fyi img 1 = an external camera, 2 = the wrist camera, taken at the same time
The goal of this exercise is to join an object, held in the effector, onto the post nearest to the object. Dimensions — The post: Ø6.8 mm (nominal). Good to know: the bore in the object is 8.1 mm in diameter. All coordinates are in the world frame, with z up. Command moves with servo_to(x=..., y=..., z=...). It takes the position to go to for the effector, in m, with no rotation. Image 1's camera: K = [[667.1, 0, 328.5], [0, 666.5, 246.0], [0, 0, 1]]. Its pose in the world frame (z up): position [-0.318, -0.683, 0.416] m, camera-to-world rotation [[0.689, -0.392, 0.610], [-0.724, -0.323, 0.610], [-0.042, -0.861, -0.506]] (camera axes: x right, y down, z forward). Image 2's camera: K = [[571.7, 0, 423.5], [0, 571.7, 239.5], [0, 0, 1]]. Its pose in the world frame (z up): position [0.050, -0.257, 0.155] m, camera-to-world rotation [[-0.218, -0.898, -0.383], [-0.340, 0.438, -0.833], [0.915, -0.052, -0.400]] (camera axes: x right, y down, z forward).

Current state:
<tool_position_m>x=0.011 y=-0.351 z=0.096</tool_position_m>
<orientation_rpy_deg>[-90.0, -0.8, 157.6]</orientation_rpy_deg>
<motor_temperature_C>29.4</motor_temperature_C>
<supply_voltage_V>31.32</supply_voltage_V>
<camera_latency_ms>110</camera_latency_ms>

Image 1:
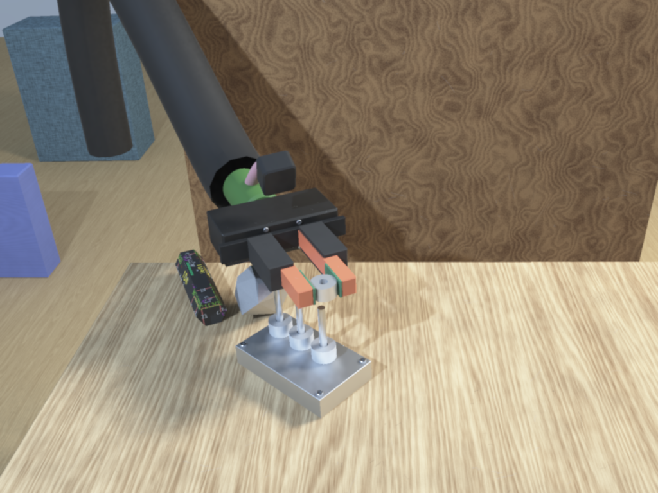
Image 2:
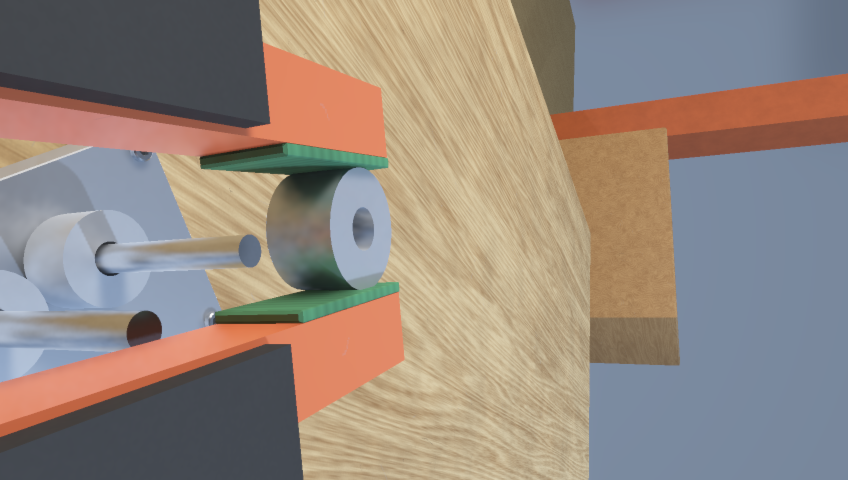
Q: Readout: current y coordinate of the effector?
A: -0.351
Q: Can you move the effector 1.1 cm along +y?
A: servo_to(x=0.011, y=-0.340, z=0.096)
